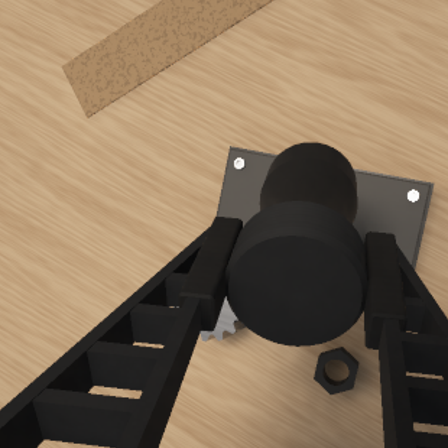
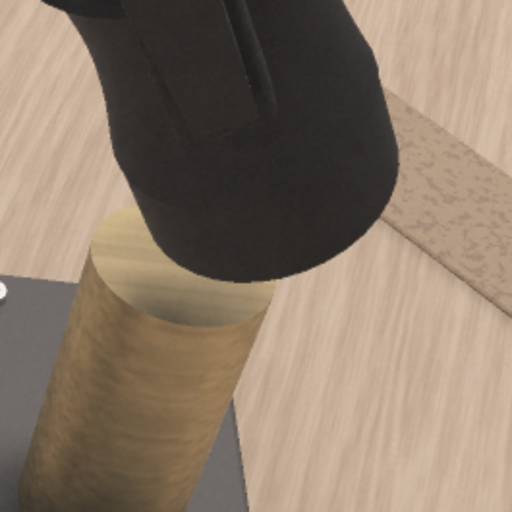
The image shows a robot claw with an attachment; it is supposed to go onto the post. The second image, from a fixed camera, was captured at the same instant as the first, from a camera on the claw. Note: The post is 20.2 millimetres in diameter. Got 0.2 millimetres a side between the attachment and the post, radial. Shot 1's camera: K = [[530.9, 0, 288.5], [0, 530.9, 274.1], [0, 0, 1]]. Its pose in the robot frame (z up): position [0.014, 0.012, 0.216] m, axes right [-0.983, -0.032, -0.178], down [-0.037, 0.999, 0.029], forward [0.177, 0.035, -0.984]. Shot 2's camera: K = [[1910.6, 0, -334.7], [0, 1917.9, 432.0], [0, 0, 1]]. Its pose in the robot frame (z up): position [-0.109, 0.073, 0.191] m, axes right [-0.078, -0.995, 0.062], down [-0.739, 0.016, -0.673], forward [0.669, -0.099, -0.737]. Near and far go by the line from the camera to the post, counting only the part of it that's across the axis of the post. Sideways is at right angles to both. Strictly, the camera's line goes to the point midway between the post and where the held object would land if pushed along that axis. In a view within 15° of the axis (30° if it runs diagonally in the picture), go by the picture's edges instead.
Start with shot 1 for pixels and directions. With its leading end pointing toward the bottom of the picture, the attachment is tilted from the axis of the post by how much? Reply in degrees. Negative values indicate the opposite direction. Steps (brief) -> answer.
Leading end at (311, 185)
50 mm back along its center line: (296, 284)
If it were straight, that would be at (274, 149)
The difference has a component of 132.1 px toward the bottom of the picture
At about 5.15 px/mm, that's 132.1 / 5.15 = 25.7 mm
Its rear end leans asin(25.7 / 50) = 31° that way, so its leading end points toward the top of the picture
Final answer: -31
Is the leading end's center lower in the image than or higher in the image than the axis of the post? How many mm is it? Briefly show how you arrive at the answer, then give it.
Leading end at (311, 185), post at (303, 204)
Gap along the axis ≈ 14.9 mm
Pushed straight on, it lands at (317, 192)
Its miss has a component of 11.9 px toward the top of the picture
Scale that way ≈ 3.25 px/mm
Offset = 11.9 / 3.25 = 3.7 mm
Final answer: 3.7 mm higher
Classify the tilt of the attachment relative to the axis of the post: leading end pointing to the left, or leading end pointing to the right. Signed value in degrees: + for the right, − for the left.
-3
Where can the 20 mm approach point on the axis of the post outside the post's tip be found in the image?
(292, 197)
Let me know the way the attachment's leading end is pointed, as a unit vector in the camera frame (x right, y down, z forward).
[0.10, -0.54, 0.84]
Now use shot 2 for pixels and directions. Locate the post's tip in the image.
(183, 261)
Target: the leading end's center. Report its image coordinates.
(268, 181)
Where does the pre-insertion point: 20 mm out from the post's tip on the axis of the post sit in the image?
(235, 115)
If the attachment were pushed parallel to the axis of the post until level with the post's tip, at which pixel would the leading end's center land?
(227, 288)
